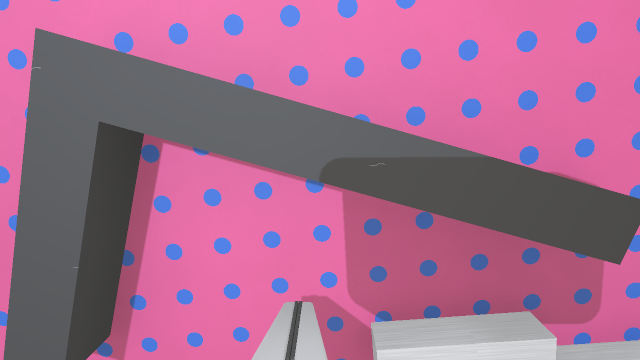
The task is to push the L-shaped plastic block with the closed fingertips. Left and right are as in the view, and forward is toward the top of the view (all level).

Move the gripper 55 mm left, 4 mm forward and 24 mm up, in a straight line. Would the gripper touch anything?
No
